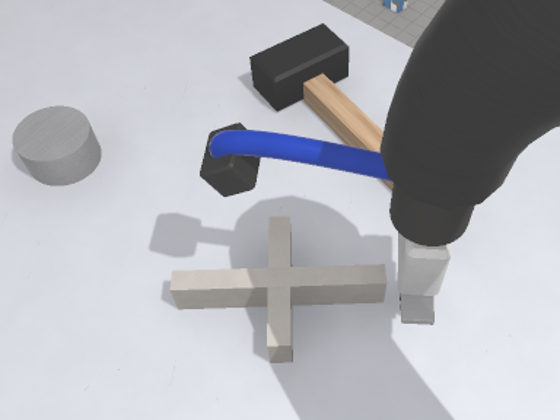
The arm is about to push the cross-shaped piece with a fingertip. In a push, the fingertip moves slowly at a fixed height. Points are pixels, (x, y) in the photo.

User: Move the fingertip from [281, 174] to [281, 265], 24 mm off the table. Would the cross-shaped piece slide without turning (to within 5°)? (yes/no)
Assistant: yes
